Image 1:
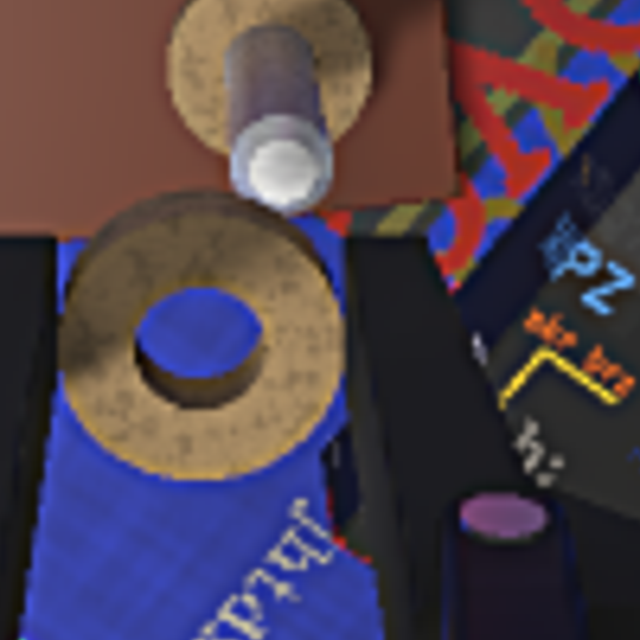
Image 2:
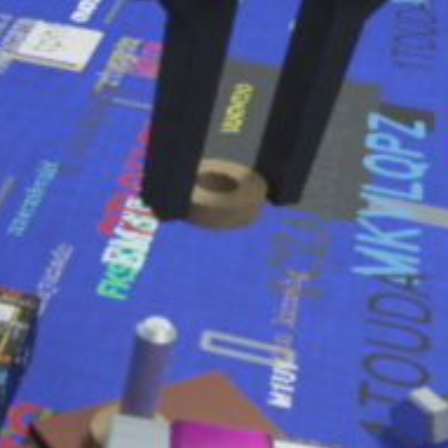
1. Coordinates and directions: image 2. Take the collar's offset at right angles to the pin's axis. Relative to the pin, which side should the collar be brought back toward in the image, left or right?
Left
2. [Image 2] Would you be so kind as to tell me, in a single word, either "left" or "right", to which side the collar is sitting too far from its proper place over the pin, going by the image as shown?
right
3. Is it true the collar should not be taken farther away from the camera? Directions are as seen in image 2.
Yes
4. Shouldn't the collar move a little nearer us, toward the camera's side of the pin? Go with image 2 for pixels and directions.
Yes
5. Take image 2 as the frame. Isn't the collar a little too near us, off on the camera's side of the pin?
No
